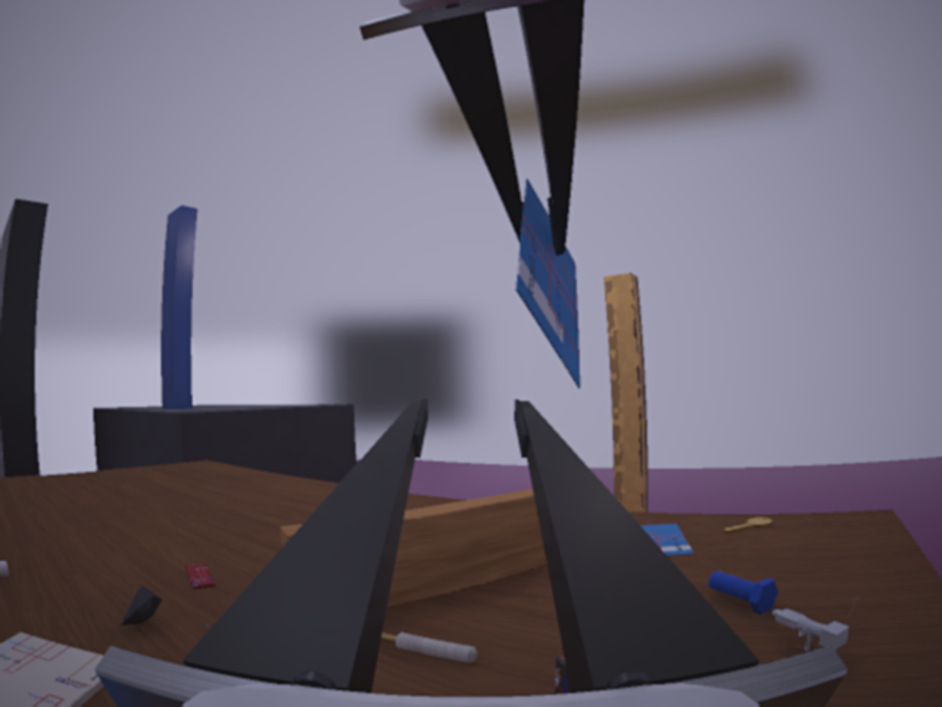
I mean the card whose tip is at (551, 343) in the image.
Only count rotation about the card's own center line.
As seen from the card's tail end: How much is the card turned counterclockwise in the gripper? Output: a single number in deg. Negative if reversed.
-19
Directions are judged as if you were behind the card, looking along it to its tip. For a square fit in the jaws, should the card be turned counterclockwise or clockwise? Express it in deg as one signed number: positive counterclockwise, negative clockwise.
19
